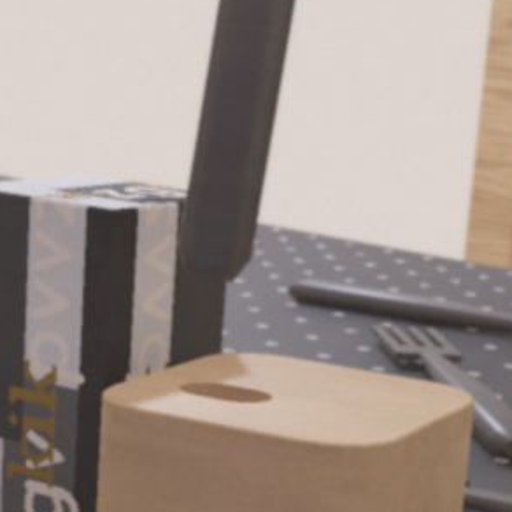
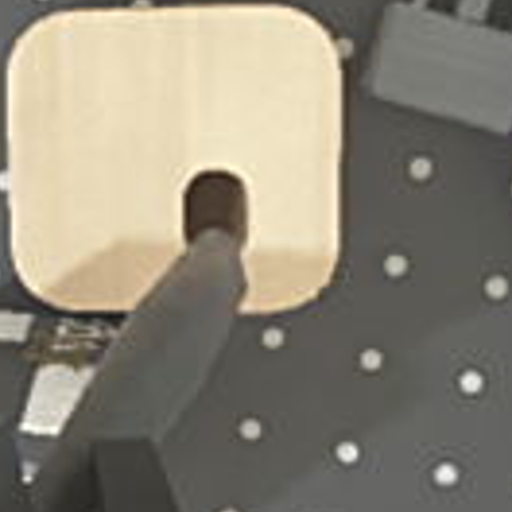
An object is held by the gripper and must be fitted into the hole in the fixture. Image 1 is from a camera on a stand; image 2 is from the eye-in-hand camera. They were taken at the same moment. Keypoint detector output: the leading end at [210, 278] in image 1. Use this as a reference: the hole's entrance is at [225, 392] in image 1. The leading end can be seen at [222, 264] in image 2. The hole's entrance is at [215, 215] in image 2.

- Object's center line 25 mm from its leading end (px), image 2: [195, 303]
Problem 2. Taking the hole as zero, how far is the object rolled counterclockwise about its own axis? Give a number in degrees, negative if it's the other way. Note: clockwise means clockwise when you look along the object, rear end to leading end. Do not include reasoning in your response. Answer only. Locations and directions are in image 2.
13
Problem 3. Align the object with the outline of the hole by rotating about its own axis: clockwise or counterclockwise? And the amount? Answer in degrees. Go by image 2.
13 degrees clockwise
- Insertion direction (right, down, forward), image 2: [0.12, -0.14, 0.98]
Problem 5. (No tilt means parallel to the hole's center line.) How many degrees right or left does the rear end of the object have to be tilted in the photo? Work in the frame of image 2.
11° right.
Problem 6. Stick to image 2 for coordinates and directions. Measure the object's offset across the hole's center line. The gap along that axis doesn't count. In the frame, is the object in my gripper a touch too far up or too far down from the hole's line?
down
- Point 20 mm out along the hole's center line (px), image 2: [223, 240]
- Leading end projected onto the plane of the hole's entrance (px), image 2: [215, 240]
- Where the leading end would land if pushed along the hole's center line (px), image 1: [202, 388]
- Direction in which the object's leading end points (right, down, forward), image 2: [0.31, -0.12, 0.94]
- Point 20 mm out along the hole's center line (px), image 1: [234, 264]
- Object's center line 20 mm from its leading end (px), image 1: [232, 147]
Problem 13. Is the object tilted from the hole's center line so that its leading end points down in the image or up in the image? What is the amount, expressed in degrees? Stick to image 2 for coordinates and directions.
1 degree down
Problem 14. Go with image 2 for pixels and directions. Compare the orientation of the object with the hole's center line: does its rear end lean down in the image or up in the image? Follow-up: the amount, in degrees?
1 degree up
